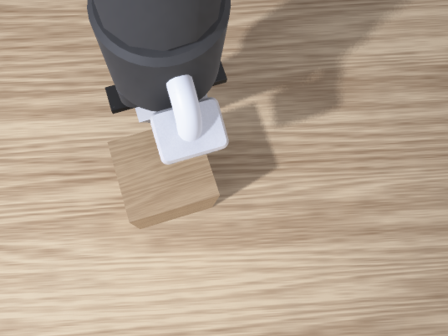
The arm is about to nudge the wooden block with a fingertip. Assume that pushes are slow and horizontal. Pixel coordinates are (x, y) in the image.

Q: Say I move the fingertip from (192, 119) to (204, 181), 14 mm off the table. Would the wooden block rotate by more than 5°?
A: Yes
